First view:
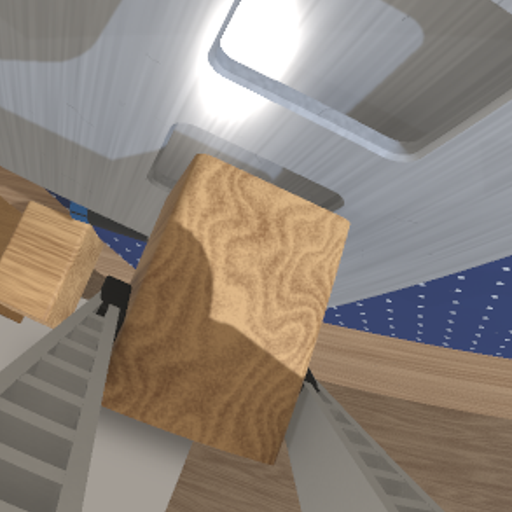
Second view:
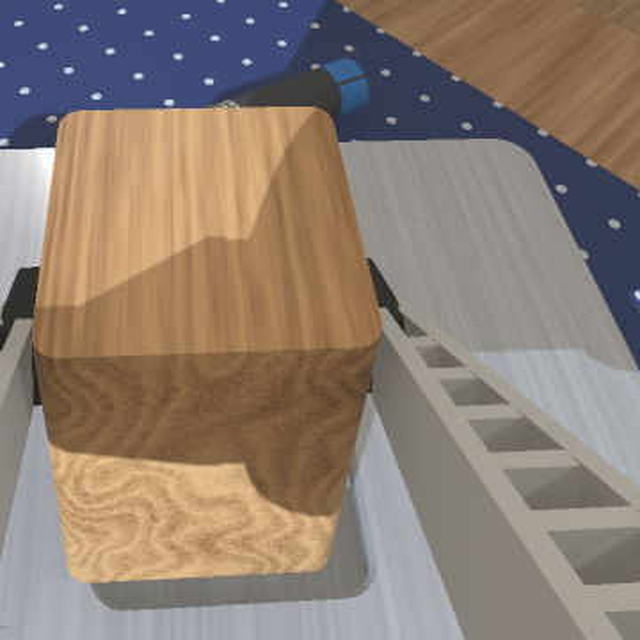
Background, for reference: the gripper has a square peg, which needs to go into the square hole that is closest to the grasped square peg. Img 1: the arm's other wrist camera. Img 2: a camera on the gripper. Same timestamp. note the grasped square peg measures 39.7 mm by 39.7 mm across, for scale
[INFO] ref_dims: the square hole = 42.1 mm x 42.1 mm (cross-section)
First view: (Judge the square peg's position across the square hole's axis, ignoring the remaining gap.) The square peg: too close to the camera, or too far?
Too far
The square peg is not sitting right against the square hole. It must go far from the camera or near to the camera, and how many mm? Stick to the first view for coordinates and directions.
Near to the camera, by 1.3 mm.
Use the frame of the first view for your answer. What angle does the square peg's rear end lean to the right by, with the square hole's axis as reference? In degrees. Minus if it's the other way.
0
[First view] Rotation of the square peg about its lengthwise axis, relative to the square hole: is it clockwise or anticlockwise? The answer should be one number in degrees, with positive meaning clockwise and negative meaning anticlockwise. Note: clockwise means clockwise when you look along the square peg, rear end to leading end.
0
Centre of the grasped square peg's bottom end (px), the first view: (250,211)
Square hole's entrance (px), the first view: (236,190)
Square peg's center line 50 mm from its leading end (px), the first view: (179,400)
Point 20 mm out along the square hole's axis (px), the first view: (209,261)
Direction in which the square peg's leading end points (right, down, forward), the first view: [0.34, -0.83, 0.44]
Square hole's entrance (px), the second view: (226,455)
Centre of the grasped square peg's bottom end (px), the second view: (195,443)
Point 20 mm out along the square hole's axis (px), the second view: (231,389)
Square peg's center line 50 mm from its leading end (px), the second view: (201,247)
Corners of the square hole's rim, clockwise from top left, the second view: (106,347), (328,339), (375,589), (94,604)
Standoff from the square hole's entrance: 3.7 mm
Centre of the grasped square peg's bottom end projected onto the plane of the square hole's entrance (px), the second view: (195,455)
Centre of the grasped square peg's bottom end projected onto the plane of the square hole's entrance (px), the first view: (254,199)
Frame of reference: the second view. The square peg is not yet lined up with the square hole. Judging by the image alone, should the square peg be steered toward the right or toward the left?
Toward the right
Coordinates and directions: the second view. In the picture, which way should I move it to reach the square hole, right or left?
right
